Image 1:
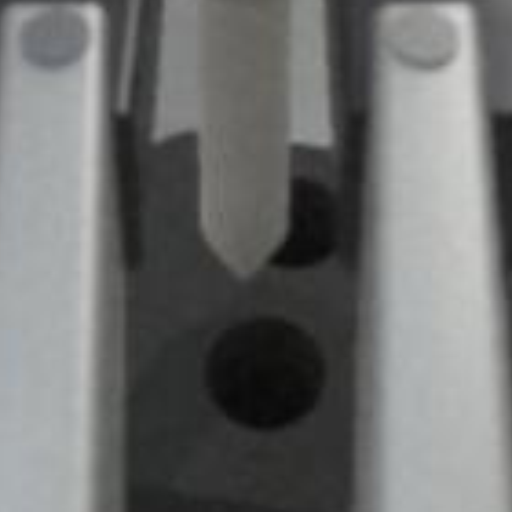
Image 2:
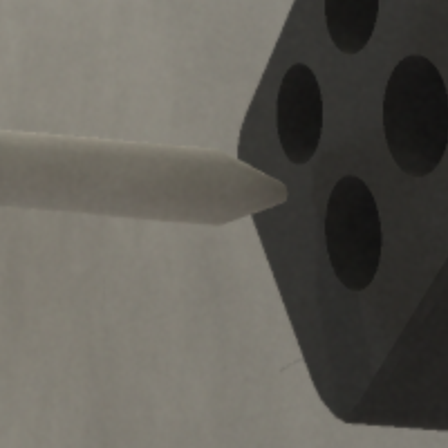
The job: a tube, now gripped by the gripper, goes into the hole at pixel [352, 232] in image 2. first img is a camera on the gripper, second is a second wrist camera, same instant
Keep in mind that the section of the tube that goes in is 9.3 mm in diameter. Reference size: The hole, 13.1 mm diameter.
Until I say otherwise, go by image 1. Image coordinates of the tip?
(244, 270)
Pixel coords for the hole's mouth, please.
(265, 371)
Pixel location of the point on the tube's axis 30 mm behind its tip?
(244, 81)
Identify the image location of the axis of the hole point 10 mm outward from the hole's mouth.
(265, 313)
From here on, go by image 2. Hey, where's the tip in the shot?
(283, 193)
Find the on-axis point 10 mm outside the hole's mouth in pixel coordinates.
(268, 225)
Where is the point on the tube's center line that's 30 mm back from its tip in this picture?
(46, 172)
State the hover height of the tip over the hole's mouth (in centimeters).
0.41 cm
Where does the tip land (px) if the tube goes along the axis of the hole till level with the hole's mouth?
(315, 195)
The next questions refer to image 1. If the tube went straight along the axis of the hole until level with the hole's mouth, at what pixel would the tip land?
(244, 293)
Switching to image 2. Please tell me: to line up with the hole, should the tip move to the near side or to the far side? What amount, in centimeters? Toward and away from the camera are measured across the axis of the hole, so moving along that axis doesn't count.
Near side, 0.88 cm
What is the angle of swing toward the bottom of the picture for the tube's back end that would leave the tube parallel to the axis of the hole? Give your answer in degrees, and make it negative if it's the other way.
0.1
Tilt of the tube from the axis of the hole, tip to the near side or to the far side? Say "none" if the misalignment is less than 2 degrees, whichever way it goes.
none
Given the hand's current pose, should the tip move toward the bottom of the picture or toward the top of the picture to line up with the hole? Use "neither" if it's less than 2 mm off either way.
Down
